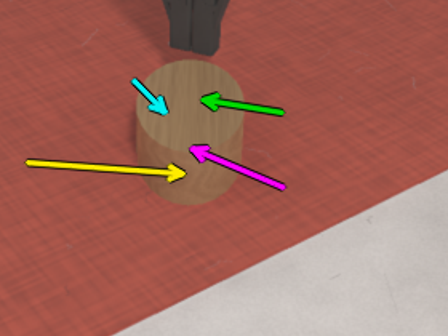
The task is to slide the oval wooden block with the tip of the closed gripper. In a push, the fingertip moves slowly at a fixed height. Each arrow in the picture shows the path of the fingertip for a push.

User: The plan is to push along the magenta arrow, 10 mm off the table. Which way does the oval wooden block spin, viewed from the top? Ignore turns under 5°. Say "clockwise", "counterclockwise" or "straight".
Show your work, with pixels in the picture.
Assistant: The push goes from (282, 187) to (193, 149).
In the picture, it goes mostly left.
The center of mass is at (190, 128).
The push's line passes below the center of mass.
Pushing left, below the center of mass, turns it clockwise.
Answer: clockwise
